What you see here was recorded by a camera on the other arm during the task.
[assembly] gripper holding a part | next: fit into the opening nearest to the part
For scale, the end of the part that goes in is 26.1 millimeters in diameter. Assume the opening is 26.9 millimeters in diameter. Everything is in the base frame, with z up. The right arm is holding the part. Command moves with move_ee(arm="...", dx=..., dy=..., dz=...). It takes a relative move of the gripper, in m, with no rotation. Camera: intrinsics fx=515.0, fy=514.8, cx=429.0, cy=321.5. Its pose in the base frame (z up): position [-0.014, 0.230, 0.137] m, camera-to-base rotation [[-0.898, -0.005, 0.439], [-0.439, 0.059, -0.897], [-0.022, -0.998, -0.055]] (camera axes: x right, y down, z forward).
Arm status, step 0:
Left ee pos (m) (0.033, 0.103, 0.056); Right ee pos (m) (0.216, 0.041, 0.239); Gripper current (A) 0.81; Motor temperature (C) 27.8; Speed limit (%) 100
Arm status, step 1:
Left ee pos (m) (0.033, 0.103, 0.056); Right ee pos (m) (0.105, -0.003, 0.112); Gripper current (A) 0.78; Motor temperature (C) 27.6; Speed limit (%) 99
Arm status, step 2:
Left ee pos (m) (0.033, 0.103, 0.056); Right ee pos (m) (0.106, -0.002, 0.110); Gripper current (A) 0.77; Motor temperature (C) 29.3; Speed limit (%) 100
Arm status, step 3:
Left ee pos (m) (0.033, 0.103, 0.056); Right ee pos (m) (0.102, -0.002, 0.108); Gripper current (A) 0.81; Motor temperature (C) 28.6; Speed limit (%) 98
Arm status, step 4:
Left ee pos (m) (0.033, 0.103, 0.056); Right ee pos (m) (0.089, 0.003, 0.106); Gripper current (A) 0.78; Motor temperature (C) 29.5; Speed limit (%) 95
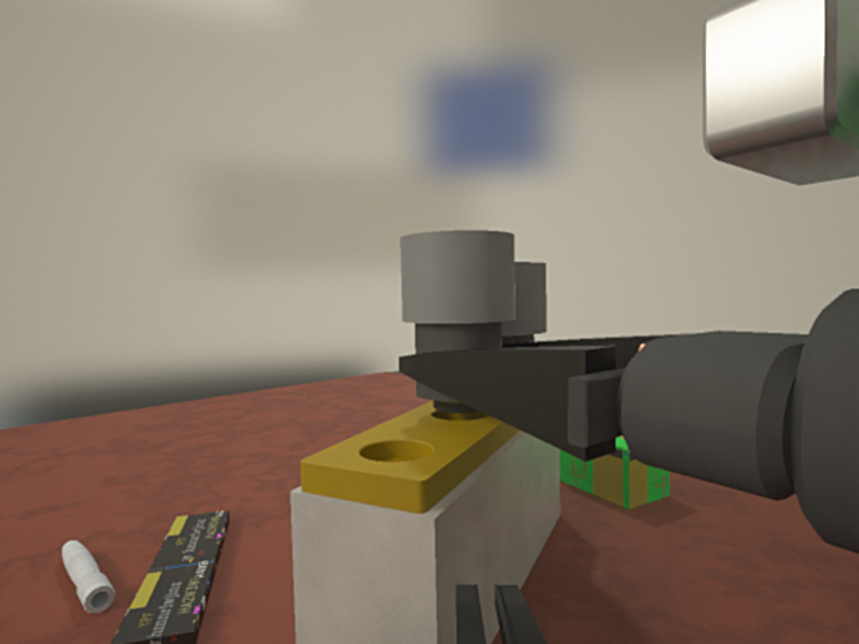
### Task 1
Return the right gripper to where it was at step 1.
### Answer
move_ee(arm="right", dx=0.016, dy=-0.006, dz=0.006)
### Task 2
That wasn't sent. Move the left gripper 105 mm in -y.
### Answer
move_ee(arm="left", dx=0.000, dy=-0.105, dz=0.000)
